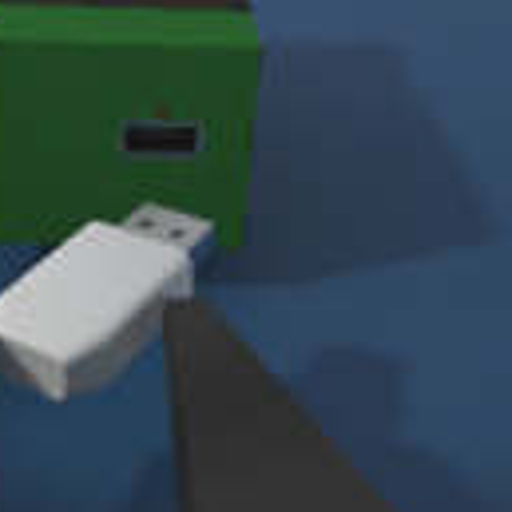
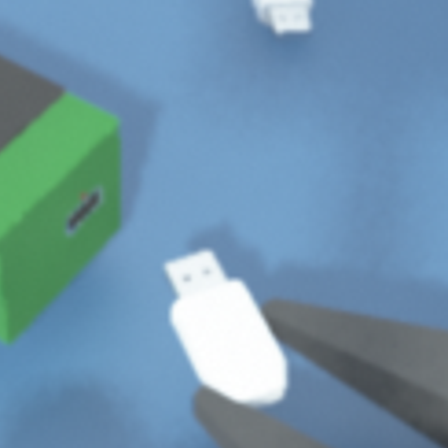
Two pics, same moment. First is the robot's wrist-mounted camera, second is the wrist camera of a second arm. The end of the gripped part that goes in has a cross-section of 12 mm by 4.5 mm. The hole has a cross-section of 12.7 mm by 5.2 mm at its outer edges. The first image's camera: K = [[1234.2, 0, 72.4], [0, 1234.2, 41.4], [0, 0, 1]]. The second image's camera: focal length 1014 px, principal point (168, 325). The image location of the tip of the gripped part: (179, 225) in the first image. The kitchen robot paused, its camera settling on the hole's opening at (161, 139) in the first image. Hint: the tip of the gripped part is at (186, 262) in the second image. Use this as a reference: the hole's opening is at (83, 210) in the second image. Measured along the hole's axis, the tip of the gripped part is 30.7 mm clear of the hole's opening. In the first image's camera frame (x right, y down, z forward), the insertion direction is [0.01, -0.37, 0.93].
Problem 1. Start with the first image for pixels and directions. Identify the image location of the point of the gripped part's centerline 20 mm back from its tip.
(110, 287)
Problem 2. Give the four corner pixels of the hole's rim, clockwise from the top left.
(125, 125), (198, 127), (196, 154), (124, 152)
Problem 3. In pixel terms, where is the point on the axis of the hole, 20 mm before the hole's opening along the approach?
(168, 194)
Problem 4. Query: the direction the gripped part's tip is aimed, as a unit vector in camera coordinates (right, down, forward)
[0.55, -0.32, 0.77]
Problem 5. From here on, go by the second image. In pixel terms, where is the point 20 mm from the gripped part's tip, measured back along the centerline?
(220, 327)
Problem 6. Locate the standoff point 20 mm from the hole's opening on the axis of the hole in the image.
(148, 246)
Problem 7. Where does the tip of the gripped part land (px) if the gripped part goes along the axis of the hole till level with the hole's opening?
(85, 207)
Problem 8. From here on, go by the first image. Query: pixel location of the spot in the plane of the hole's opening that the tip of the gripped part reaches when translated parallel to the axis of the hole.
(166, 136)
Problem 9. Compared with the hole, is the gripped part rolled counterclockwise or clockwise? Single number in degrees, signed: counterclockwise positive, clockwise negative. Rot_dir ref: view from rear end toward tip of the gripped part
+1.4
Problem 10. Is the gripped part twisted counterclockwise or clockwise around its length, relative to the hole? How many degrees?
1.4 deg counterclockwise
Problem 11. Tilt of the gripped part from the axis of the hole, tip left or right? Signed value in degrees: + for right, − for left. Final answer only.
+32.8
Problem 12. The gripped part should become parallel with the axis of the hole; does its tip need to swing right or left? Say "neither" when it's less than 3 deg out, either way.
Left
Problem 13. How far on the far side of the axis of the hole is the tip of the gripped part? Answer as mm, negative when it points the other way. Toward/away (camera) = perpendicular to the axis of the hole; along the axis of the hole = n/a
-0.4
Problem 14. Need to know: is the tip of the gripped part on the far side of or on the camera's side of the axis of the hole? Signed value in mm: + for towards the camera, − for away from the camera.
+0.4
